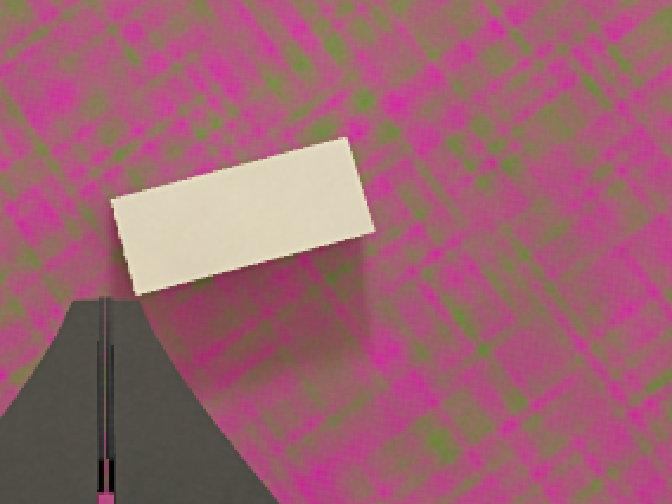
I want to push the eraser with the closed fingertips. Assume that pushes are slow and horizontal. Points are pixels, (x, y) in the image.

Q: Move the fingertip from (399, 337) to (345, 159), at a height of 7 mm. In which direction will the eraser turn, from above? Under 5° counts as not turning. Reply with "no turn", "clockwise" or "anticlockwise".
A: anticlockwise
